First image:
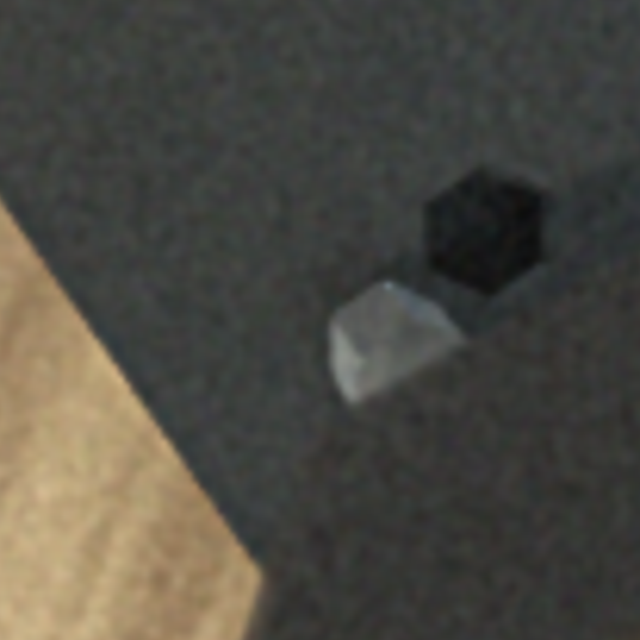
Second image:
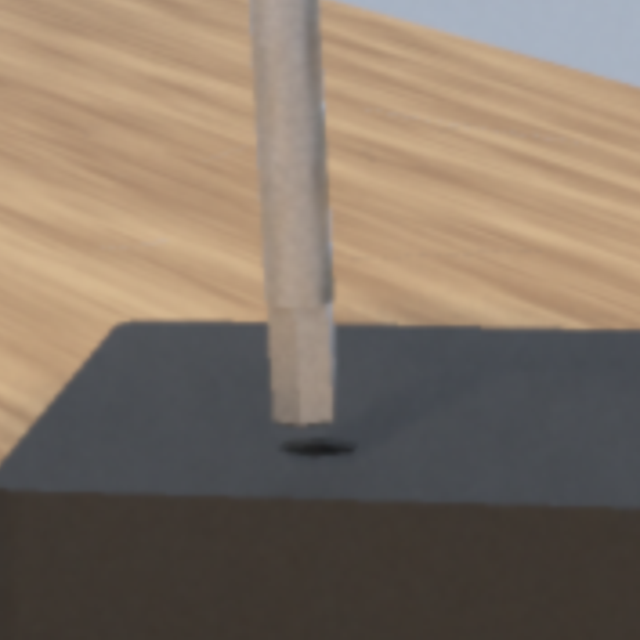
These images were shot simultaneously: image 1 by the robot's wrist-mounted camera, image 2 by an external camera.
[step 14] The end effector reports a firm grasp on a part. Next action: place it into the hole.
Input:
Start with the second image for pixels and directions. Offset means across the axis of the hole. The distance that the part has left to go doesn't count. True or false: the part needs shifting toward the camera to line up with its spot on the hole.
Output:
False
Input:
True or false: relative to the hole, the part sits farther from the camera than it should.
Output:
False
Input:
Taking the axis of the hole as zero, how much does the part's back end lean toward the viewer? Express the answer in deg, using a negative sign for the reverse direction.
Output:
0
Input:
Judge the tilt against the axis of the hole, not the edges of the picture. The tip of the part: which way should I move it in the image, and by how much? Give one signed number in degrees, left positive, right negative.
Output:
3°
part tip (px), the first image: (384, 338)
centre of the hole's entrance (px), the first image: (489, 236)
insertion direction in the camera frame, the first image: [-0.29, -0.13, 0.95]
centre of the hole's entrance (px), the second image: (318, 447)
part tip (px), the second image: (306, 420)
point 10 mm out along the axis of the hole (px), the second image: (317, 329)
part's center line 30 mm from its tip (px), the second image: (286, 58)
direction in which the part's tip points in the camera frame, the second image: [0.06, 0.98, 0.17]
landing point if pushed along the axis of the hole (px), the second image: (306, 466)
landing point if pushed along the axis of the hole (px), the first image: (370, 318)
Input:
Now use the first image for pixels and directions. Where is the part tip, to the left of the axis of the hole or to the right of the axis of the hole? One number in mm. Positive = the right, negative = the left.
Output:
-5.8
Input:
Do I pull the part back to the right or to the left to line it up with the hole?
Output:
right
